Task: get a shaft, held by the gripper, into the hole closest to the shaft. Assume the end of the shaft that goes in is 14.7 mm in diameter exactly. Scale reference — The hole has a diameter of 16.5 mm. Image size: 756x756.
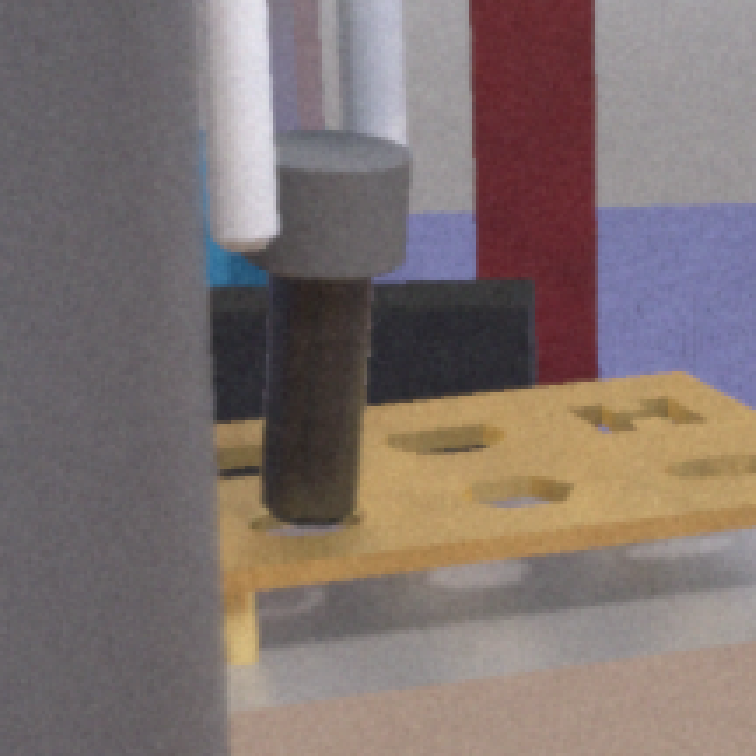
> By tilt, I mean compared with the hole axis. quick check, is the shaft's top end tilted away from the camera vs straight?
no
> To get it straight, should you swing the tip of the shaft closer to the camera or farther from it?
closer
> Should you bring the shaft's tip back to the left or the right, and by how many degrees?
The right, 5.6°
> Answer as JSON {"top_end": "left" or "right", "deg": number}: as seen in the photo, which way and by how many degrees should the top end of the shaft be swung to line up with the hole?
{"top_end": "left", "deg": 5.6}
